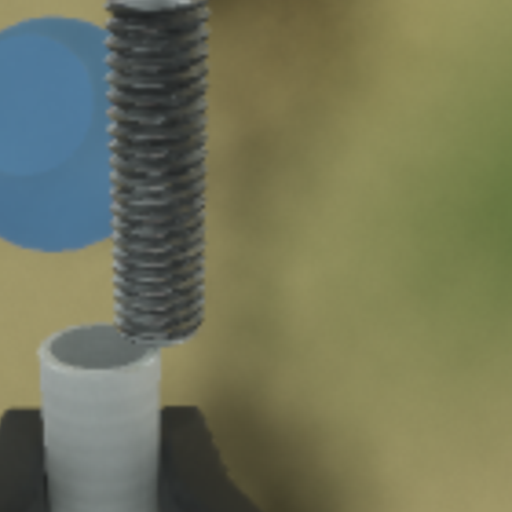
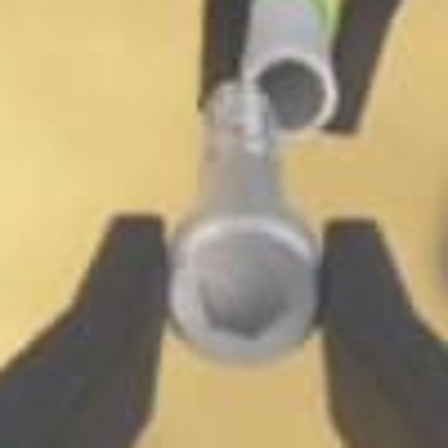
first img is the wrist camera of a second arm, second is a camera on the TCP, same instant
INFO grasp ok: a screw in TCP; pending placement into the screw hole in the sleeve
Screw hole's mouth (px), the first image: (99, 346)
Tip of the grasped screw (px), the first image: (159, 327)
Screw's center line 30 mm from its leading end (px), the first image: (157, 92)
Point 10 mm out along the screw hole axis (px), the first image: (97, 272)
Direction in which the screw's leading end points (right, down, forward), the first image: [0.03, 0.81, 0.58]
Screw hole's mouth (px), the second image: (288, 96)
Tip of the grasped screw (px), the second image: (238, 114)
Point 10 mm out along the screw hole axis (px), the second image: (290, 114)
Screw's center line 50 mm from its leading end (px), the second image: (241, 214)
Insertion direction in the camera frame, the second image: [0.02, -0.41, 0.91]
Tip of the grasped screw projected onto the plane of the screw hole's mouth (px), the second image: (238, 113)
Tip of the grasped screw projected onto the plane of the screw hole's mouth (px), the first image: (159, 331)
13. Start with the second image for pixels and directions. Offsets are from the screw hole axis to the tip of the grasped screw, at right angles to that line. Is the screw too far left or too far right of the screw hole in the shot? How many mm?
Left, 8 mm
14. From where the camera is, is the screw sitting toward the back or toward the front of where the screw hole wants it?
back
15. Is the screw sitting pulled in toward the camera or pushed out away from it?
Pushed out away from the camera, 3 mm.
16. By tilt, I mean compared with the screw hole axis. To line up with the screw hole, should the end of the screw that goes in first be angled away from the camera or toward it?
toward
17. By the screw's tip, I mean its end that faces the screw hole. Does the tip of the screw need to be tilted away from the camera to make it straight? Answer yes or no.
no
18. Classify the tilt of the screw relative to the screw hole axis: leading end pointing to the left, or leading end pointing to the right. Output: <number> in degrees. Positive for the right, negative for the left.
-1
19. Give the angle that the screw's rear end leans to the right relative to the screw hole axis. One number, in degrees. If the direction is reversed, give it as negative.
1
